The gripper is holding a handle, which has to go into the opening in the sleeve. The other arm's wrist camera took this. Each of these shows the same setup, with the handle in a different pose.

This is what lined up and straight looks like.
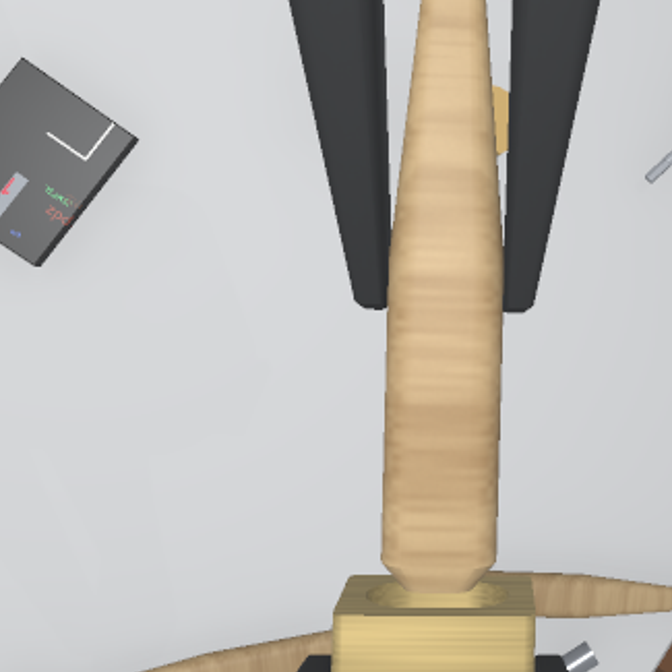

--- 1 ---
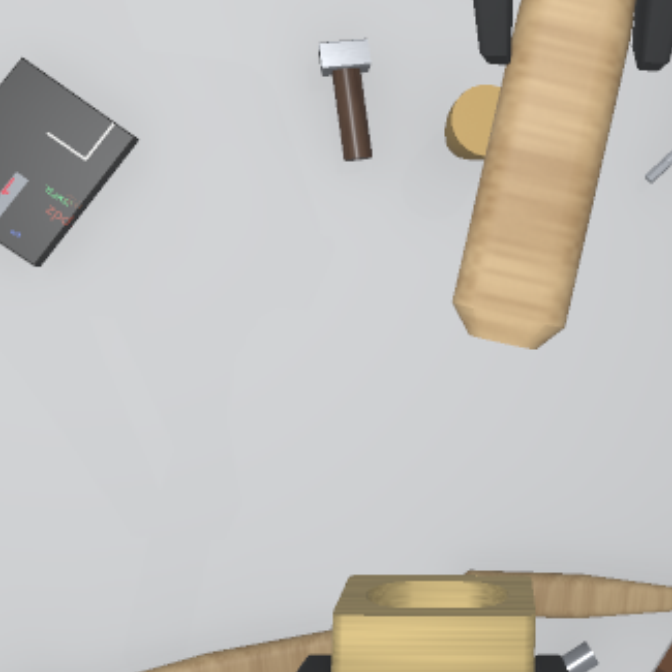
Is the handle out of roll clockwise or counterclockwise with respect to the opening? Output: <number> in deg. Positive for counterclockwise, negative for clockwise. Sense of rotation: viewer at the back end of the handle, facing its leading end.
0
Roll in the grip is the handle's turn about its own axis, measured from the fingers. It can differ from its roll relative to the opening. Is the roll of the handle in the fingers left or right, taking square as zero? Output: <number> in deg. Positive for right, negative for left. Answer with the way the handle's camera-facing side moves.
0
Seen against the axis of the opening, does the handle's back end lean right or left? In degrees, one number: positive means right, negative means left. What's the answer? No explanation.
+11
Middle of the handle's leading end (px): [502, 341]
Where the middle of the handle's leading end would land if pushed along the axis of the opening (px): [495, 597]
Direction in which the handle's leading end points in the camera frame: [-0.22, 0.98, 0.00]

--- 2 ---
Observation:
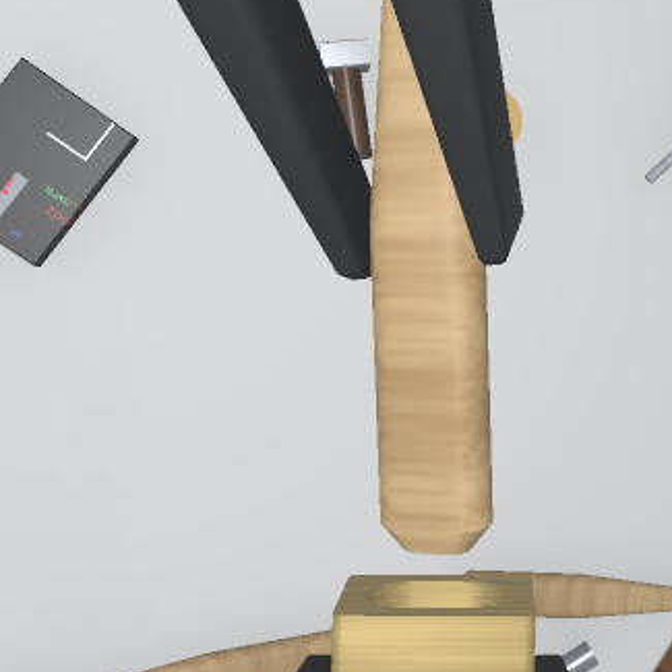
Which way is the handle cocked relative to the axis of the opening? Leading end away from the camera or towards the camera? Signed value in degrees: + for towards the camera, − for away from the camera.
-5
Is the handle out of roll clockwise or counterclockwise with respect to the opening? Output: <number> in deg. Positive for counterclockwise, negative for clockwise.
-19
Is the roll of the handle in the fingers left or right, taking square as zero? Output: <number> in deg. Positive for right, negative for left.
0
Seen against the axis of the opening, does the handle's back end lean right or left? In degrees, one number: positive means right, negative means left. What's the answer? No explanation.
-3
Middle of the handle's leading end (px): [437, 547]
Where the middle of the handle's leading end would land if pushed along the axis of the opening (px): [436, 593]
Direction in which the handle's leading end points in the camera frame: [0.02, 0.99, 0.10]

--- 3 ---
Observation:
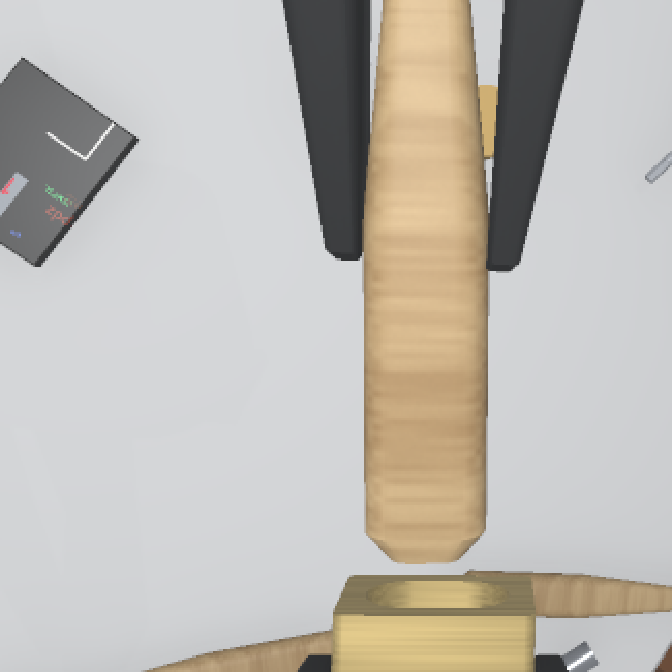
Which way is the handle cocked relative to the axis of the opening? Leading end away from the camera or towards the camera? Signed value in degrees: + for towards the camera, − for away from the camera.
-7
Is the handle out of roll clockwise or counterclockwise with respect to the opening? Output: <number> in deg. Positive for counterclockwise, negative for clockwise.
0
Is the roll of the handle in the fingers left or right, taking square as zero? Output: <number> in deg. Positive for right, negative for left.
0
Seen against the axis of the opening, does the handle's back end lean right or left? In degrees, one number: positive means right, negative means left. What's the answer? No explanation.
-1
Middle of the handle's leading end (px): [425, 556]
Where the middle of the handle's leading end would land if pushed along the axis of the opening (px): [424, 608]
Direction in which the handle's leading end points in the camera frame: [-0.02, 0.99, 0.14]

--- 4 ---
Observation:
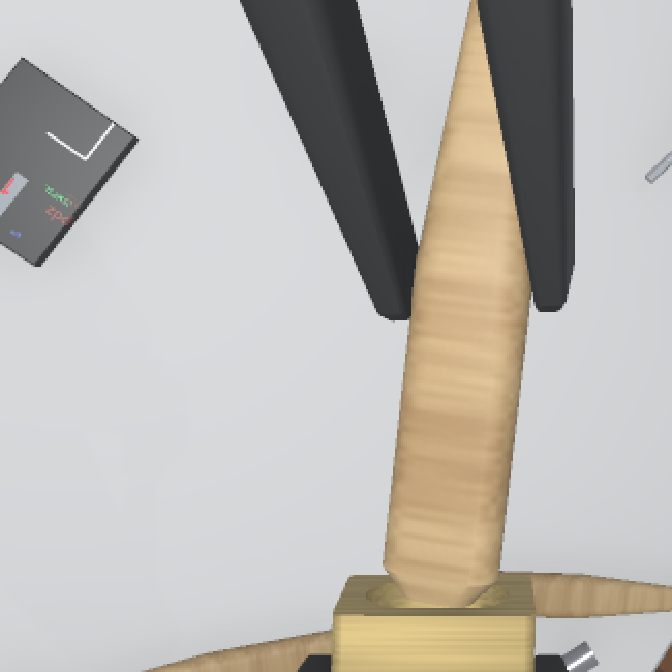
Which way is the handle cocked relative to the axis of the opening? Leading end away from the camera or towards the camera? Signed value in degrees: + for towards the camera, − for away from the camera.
-3
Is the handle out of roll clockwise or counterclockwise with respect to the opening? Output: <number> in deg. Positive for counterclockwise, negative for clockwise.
-14
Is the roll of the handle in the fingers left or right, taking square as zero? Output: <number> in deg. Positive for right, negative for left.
0
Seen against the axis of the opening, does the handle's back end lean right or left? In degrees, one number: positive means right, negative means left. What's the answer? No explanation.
+5
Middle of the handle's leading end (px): [437, 598]
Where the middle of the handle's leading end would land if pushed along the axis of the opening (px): [437, 602]
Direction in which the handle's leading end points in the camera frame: [-0.12, 0.99, 0.05]

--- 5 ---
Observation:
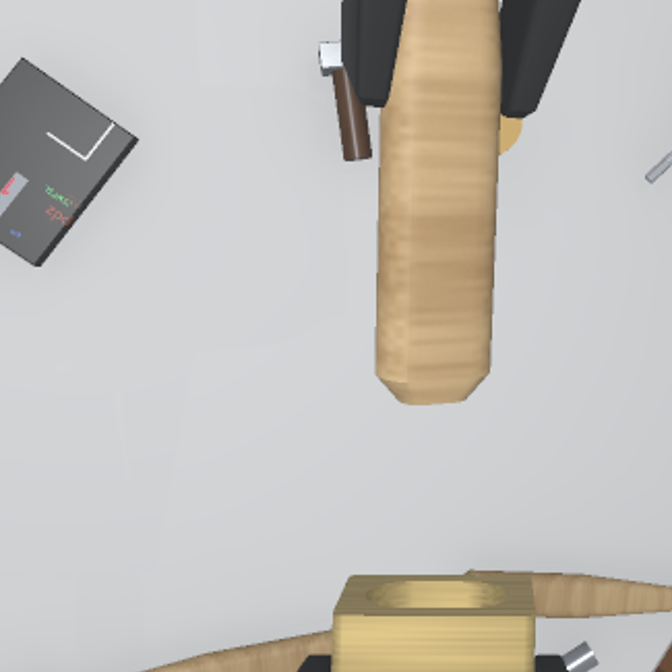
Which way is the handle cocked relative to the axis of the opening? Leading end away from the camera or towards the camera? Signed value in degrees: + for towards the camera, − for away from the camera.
-10
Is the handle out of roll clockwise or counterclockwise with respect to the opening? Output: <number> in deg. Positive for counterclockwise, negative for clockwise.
+21
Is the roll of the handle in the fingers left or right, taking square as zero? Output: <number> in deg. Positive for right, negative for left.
0
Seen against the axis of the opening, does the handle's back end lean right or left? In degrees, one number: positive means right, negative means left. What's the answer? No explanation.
0
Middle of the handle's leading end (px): [432, 398]
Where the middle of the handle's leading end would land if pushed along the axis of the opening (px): [427, 596]
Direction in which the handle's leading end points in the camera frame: [-0.05, 0.98, 0.19]

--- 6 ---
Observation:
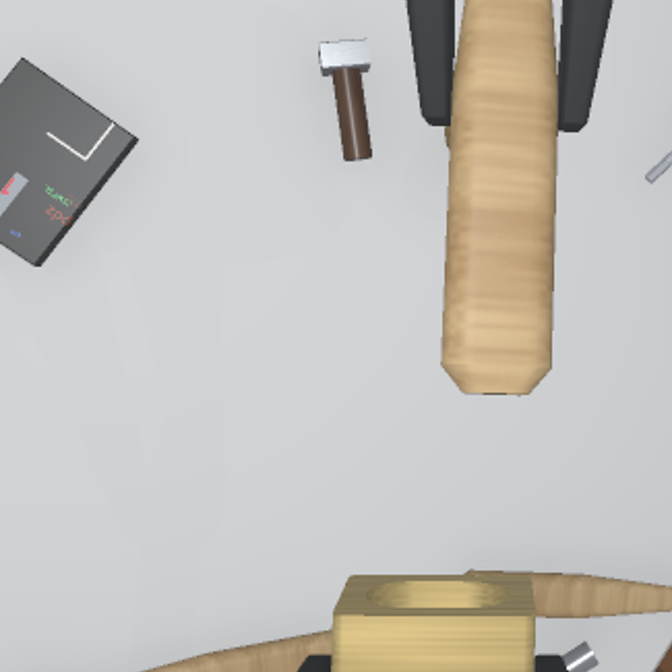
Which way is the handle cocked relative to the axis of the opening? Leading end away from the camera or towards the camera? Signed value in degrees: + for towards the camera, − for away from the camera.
+9
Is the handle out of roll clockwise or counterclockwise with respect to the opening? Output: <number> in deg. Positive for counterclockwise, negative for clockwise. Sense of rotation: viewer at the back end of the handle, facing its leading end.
+8
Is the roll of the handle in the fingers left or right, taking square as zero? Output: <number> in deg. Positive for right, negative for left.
+8
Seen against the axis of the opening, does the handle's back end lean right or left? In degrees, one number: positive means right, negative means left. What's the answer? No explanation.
+1
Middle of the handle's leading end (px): [495, 393]
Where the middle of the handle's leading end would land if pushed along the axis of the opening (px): [490, 585]
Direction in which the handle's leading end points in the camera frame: [-0.02, 0.99, -0.15]

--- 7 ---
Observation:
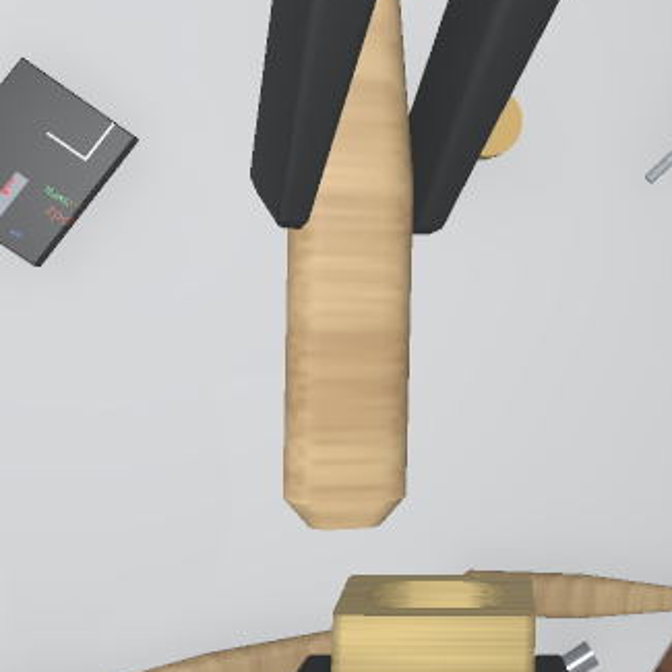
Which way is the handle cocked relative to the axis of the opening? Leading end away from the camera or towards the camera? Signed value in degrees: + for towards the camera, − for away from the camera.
-2
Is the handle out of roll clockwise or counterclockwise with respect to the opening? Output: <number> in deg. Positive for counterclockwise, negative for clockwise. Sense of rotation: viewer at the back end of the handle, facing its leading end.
+12
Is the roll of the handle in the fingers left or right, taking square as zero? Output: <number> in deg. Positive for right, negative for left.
-23
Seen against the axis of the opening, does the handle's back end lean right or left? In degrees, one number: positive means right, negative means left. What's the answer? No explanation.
0
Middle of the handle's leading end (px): [344, 524]
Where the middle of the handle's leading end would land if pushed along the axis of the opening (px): [342, 608]
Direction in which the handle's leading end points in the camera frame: [-0.03, 1.00, 0.05]
